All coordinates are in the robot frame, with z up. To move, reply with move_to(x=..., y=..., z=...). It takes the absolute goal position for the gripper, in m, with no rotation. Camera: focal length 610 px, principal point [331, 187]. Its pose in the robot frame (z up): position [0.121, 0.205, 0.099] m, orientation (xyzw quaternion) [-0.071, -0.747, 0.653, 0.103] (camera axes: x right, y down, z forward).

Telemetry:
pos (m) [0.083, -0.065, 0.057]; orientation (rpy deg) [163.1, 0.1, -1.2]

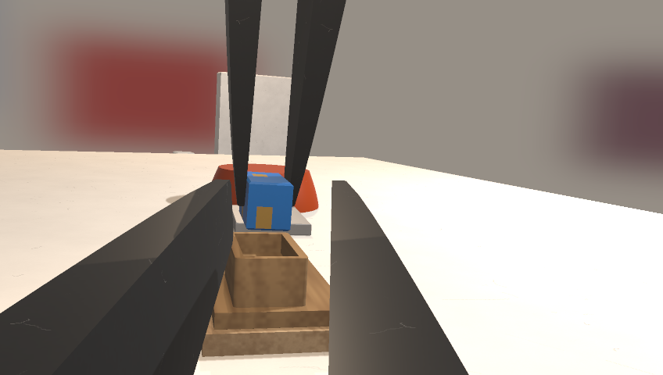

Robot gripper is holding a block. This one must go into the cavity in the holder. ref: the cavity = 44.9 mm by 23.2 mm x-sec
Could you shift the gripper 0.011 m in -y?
move_to(x=0.083, y=-0.076, z=0.057)
